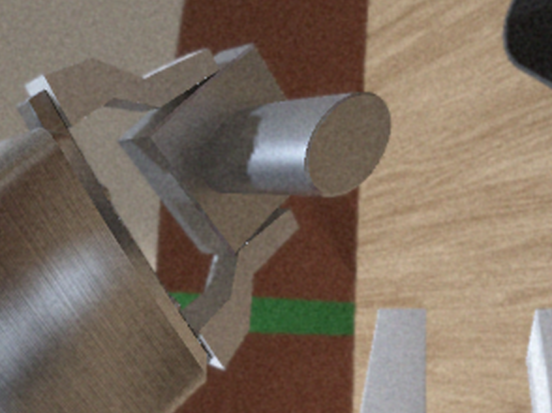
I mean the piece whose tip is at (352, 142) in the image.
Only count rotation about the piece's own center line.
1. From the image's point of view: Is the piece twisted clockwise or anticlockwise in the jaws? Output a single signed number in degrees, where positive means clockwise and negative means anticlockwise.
-7.5
